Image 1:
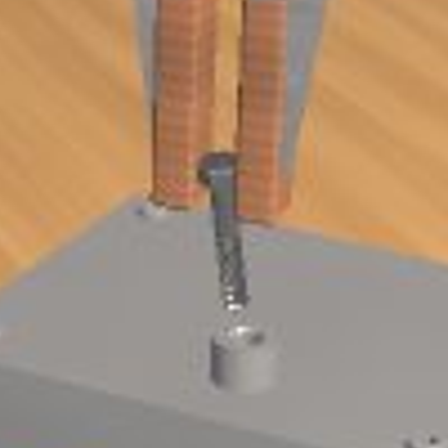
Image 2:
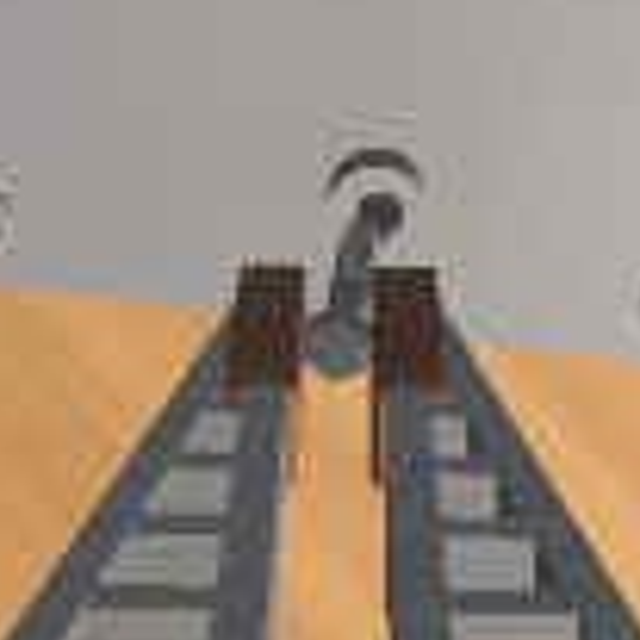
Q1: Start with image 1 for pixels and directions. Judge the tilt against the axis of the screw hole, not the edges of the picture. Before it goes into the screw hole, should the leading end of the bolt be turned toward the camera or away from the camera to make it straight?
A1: toward

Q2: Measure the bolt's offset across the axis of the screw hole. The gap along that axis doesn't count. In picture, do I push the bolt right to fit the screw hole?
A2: Yes

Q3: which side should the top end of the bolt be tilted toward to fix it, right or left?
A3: right
